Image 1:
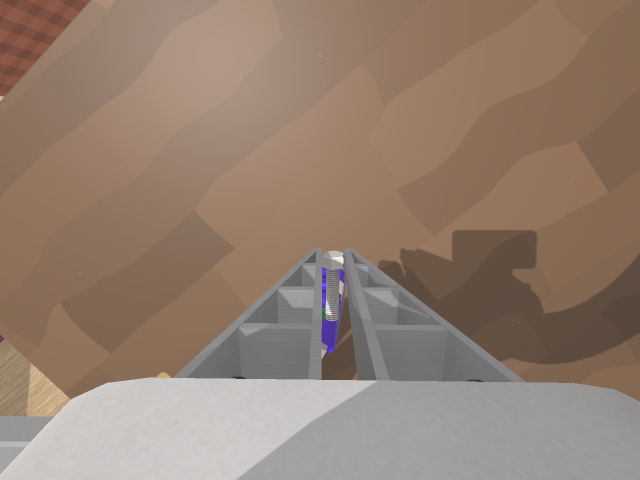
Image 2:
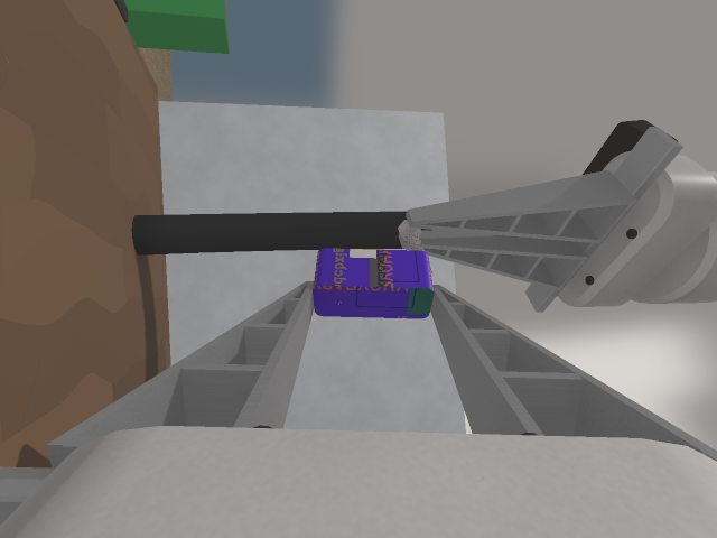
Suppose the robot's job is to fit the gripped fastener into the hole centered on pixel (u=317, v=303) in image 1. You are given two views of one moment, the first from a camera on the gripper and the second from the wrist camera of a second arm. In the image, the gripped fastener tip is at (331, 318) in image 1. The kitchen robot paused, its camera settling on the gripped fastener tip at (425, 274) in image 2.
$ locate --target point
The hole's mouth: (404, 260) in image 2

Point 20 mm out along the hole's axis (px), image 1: (318, 268)
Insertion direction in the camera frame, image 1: [-0.02, 0.88, 0.47]
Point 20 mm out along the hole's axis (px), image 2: (401, 229)
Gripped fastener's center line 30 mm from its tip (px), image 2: (408, 227)
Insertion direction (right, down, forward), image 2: [-0.02, 0.72, -0.70]
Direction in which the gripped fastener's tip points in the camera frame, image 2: [0.16, 0.74, -0.65]
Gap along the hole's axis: 0.0007 m
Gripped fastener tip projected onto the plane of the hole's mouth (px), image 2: (426, 275)
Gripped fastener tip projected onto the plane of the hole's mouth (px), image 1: (331, 319)

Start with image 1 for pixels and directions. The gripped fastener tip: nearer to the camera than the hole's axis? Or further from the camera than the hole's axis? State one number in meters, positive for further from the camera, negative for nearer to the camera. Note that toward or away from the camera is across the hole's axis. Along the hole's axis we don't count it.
-0.0112

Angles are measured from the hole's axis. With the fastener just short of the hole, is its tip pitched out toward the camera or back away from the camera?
Out toward the camera

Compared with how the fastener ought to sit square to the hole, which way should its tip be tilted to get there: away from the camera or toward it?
Away from the camera

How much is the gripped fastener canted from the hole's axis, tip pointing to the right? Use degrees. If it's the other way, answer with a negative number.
1

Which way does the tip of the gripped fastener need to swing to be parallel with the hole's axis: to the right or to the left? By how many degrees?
Left, 1°

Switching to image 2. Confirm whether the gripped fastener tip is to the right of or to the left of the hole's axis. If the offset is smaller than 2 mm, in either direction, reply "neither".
Right

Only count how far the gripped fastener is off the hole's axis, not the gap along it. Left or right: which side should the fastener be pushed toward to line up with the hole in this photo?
left
